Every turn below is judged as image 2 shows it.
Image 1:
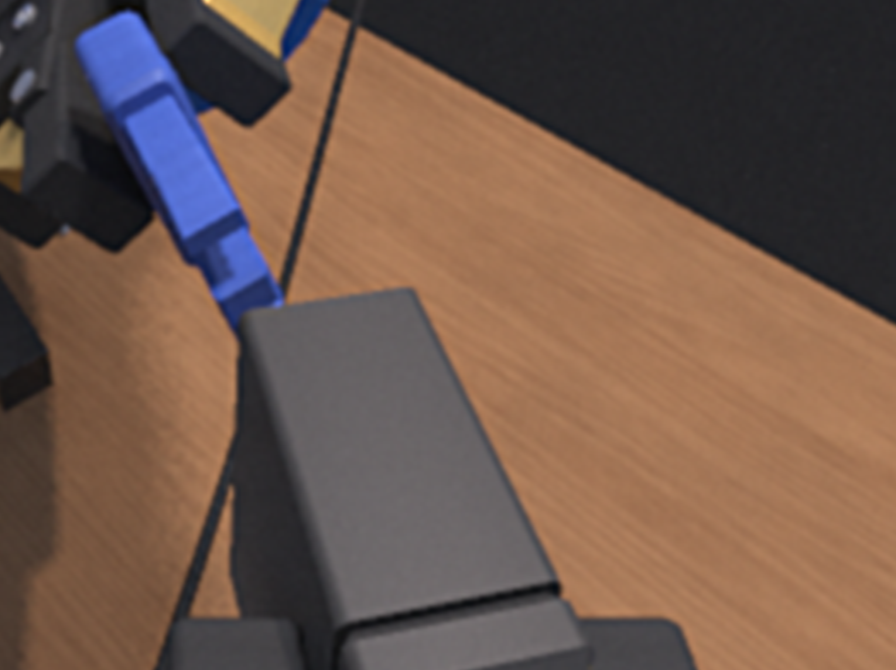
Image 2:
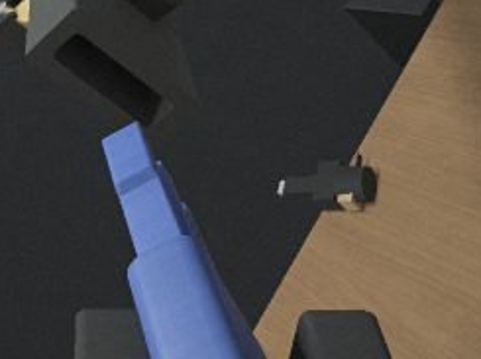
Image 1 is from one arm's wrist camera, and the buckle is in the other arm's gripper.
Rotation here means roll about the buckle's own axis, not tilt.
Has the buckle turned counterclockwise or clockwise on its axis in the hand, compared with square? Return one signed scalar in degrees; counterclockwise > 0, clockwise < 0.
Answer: +26.1
